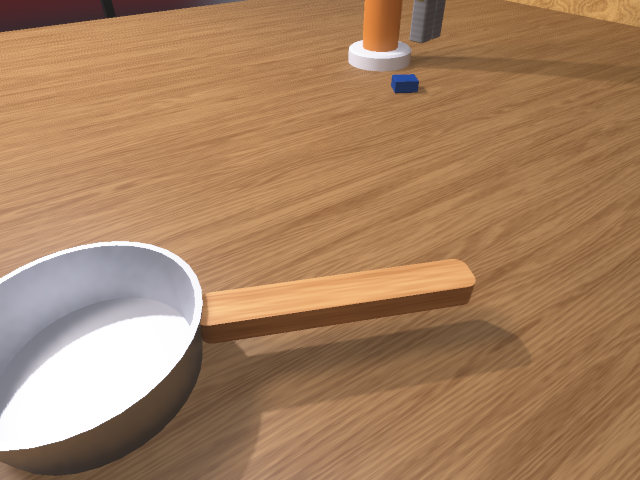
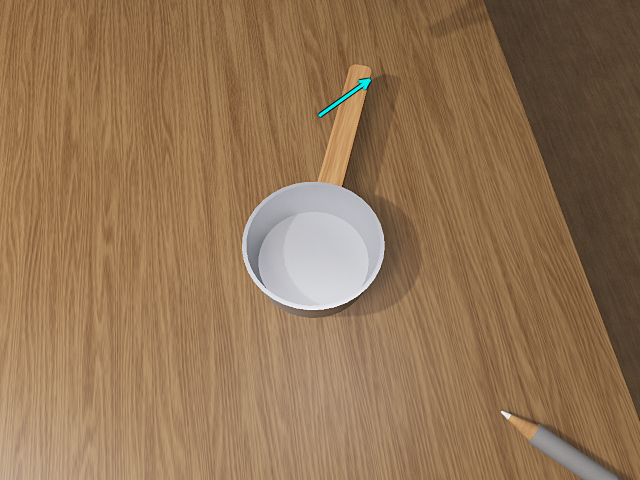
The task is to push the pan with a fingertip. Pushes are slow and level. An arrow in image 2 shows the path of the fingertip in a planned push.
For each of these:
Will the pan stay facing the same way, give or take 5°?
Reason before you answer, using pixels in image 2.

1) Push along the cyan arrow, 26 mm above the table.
Center of mass: (317, 240)
Path: (320, 115) to (368, 80)
Looking along the push, its line passes 95 mm left of the center of mass.
Pushing on the left turns it clockwise.
Answer: No.
